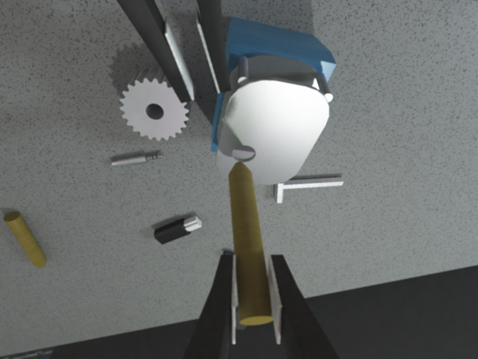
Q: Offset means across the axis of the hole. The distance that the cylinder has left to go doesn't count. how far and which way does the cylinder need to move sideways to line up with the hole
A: 3 mm right

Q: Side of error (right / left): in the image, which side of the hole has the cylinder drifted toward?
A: Left

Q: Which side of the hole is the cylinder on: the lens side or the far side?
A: the far side

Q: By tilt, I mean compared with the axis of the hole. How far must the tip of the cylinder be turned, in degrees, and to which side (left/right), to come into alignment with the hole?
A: 5 degrees, right

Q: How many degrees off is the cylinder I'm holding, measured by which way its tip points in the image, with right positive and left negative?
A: -5°
